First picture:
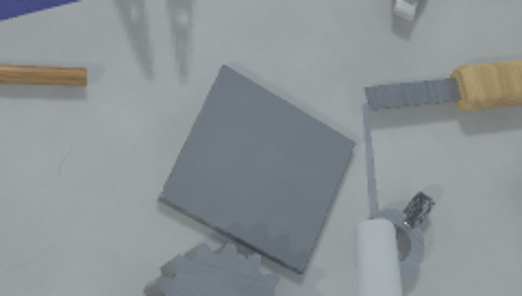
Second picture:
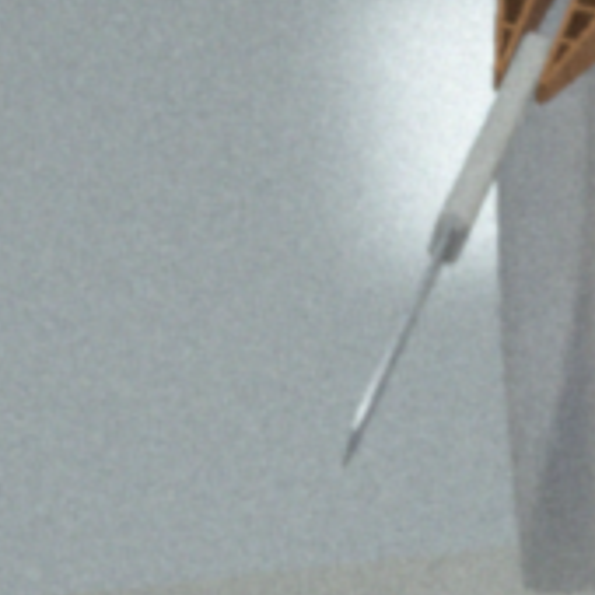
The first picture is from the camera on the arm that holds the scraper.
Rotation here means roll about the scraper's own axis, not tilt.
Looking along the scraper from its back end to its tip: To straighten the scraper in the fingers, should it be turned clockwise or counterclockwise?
clockwise
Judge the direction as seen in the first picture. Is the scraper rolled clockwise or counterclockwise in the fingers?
counterclockwise
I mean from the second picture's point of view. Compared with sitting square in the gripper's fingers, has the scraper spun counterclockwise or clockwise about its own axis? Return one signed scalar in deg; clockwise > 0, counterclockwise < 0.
9
